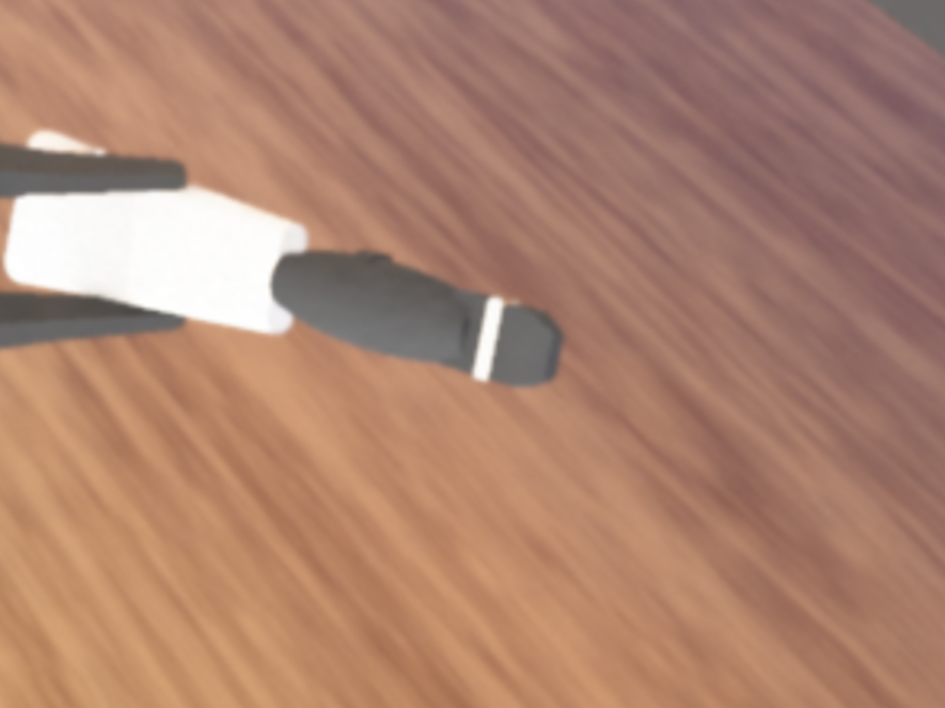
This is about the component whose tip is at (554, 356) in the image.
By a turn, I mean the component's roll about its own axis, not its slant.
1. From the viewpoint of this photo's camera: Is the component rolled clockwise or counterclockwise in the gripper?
clockwise
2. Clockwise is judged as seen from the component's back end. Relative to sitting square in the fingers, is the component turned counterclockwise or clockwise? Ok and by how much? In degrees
counterclockwise, 18°
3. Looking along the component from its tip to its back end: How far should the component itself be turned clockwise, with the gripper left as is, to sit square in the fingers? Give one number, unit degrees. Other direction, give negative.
-18
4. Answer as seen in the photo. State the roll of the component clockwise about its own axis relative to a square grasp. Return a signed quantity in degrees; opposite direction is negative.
+18
